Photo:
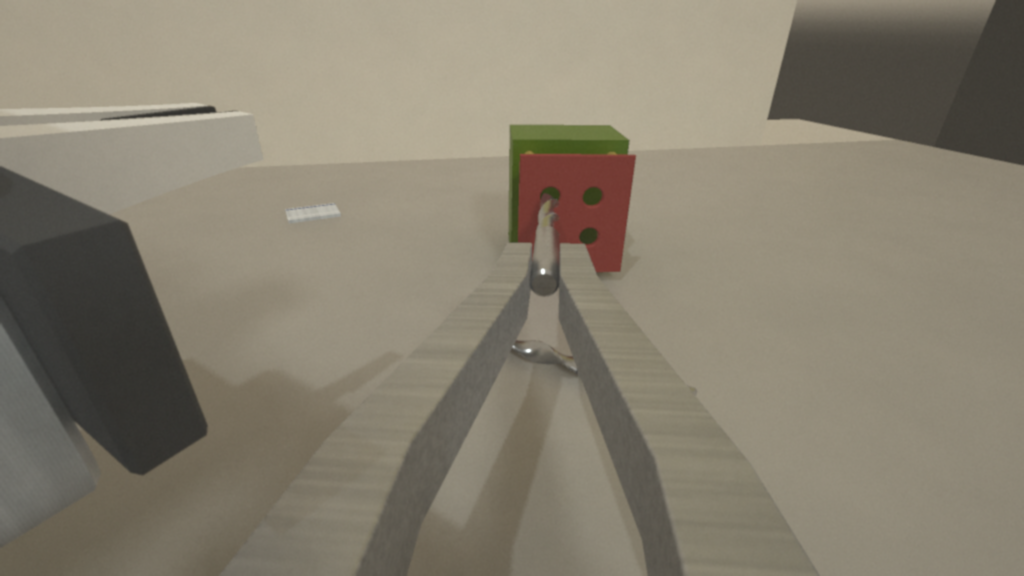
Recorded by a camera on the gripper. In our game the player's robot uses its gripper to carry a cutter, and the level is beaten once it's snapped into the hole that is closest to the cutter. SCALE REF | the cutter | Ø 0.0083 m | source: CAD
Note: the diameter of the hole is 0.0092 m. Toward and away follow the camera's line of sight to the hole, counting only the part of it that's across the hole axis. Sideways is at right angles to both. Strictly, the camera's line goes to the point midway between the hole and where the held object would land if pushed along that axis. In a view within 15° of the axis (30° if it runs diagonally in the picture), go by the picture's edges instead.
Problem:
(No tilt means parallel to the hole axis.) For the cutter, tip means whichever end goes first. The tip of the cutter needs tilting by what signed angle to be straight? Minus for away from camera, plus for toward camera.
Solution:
+5°

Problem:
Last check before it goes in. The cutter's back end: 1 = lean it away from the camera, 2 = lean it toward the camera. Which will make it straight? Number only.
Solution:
1

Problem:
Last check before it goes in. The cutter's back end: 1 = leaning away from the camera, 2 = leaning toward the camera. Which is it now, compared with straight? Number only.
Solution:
2

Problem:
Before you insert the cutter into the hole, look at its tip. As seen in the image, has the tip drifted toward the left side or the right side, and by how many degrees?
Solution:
The right side, 6 degrees

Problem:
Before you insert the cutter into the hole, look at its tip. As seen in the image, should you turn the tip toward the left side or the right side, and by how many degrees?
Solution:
The left side, 6 degrees

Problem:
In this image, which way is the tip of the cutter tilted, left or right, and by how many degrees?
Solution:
Right, 6 degrees
